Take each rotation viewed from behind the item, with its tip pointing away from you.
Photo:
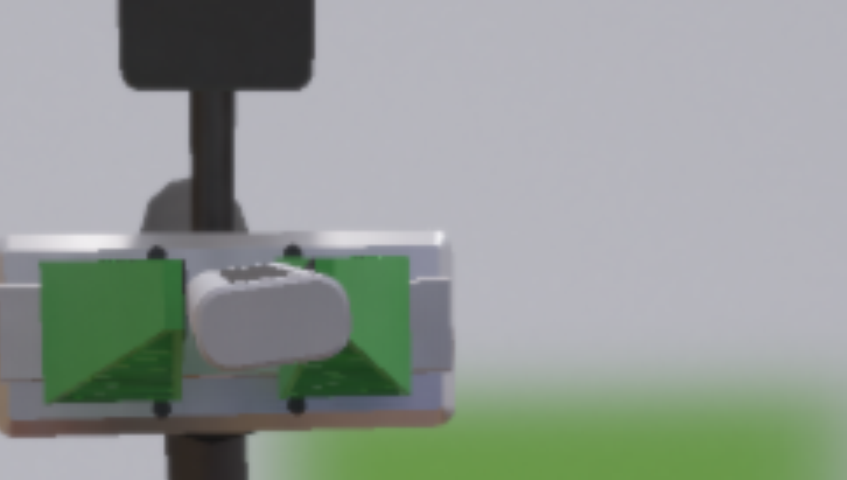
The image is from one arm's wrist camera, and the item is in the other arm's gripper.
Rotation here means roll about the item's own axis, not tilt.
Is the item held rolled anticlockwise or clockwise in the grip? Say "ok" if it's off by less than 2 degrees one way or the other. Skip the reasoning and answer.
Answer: clockwise
